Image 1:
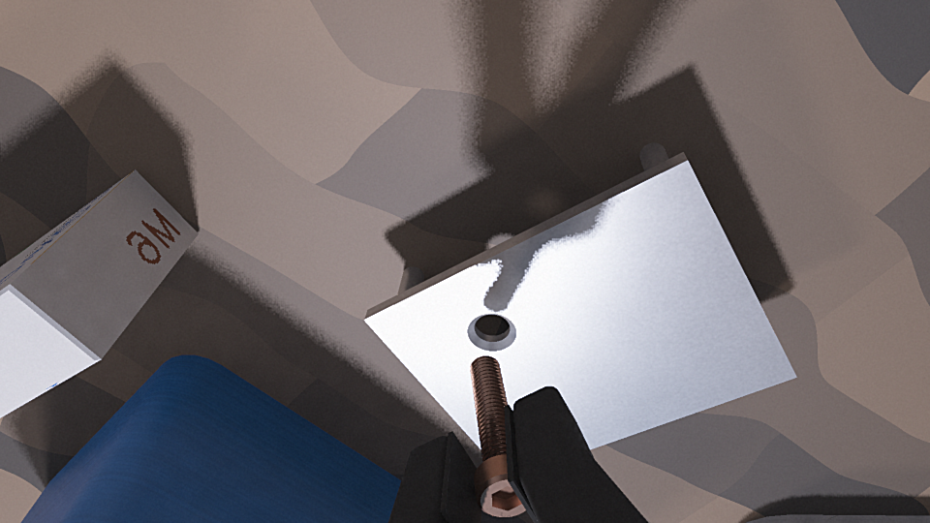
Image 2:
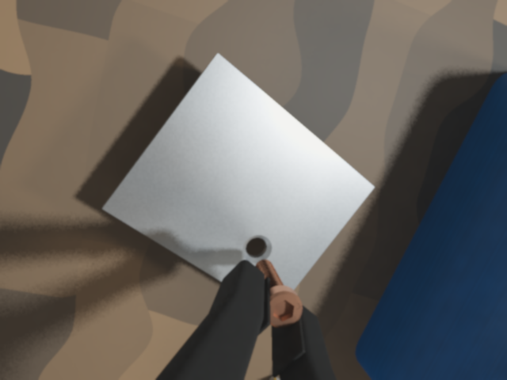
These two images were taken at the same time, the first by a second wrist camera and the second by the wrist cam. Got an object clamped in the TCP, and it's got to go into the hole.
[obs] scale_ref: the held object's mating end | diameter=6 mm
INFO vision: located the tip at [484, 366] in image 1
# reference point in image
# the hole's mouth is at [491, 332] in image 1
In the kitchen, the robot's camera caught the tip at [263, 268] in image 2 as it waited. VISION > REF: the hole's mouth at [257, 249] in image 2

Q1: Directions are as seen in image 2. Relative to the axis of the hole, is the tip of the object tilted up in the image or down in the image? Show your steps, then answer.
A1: Tip at [263, 268]
30 mm back along its center line: [282, 308]
If it were straight, that would be at [297, 321]
The difference has a component of 13.6 px up in the image
At about 3.7 px/mm, that's 13.6 / 3.7 = 3.7 mm
Its rear end leans asin(3.7 / 30) = 7° that way, so its tip points down in the image
So: Down
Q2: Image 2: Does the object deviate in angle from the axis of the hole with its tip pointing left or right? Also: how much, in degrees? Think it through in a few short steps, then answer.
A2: Tip at [263, 268]
30 mm back along its center line: [282, 308]
If it were straight, that would be at [297, 321]
The difference has a component of 14.6 px left
At about 3.99 px/mm, that's 14.6 / 3.99 = 3.7 mm
Its rear end leans asin(3.7 / 30) = 7° that way, so its tip points right
So: Right, 7°
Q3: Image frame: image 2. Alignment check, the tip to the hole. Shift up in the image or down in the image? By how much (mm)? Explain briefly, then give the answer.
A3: Tip at [263, 268], hole at [257, 249]
Gap along the axis ≈ 11.7 mm
Pushed straight in, it lands at [254, 253]
Its miss has a component of 3.7 px down in the image
Scale that way ≈ 2.75 px/mm
Offset = 3.7 / 2.75 = 1.3 mm
So: Up, 1.3 mm
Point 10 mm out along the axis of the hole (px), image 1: [489, 366]
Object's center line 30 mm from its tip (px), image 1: [506, 492]
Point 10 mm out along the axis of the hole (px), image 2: [265, 261]
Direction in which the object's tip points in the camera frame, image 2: [-0.13, -0.13, 0.98]
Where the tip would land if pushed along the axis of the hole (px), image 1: [487, 327]
